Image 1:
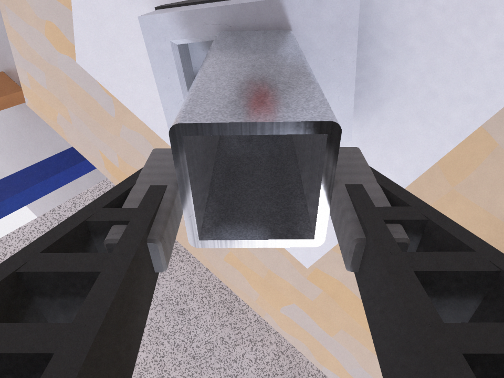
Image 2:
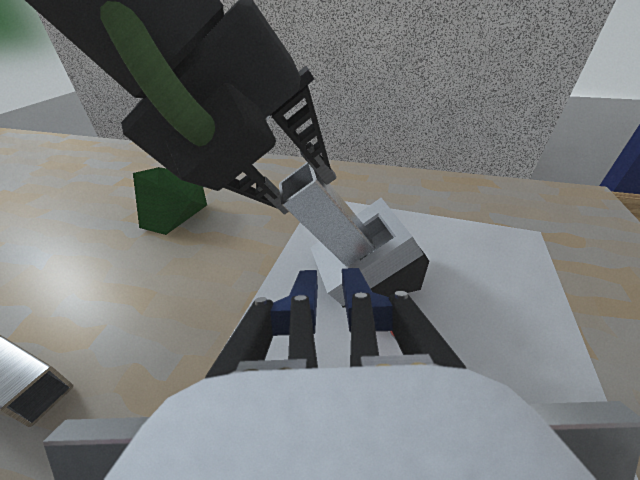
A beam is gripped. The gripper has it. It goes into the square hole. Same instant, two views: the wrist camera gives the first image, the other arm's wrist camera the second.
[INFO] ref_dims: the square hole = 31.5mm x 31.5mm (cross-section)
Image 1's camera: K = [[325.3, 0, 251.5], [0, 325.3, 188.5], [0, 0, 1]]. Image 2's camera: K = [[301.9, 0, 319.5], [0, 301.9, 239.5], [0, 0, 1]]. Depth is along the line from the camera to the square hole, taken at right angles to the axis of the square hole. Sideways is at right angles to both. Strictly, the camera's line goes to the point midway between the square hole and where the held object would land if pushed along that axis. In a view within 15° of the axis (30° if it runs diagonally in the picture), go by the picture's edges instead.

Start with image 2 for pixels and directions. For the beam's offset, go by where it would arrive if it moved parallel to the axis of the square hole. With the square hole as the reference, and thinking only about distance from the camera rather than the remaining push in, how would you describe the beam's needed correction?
Further from the camera
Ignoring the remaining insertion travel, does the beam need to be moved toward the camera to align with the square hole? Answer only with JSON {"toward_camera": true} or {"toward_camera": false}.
{"toward_camera": false}
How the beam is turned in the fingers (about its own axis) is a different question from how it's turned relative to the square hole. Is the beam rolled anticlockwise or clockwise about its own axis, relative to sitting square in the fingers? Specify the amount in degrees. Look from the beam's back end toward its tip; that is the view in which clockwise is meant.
0°
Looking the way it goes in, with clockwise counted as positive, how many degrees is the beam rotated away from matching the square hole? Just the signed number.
+6
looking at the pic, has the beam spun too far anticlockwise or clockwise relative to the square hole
clockwise
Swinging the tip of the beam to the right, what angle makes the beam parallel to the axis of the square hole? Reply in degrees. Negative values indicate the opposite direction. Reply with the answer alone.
-1
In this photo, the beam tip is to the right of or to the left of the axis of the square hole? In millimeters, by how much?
left, 15.0 mm
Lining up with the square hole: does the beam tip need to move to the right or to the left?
right
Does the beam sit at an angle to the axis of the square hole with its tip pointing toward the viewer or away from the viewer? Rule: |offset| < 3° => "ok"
ok
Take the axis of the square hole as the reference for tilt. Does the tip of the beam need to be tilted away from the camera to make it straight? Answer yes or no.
yes
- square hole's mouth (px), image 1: (221, 81)
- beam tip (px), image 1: (255, 71)
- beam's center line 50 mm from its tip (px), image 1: (255, 121)
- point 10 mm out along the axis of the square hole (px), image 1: (218, 88)
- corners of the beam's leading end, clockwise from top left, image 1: (215, 31), (294, 29), (290, 105), (221, 107)
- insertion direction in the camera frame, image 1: [0.04, -0.56, 0.83]
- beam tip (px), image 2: (356, 246)
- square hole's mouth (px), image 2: (369, 235)
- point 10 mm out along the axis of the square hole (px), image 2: (364, 229)
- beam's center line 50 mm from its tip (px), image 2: (323, 211)
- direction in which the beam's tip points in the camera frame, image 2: [0.57, 0.55, 0.61]
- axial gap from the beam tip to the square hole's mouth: 1.7 mm
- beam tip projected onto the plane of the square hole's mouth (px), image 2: (357, 247)
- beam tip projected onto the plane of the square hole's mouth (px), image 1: (255, 70)
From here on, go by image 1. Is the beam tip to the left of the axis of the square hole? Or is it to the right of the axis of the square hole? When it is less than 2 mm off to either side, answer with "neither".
right
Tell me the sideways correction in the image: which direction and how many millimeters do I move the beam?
Left, 12.3 mm
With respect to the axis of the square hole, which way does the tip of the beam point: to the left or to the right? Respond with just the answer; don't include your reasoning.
left
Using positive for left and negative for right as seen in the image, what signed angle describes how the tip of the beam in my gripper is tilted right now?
2°
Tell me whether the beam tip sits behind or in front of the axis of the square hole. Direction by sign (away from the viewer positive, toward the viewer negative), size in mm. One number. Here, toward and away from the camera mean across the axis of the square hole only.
-8.7
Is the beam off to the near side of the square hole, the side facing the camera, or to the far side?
near
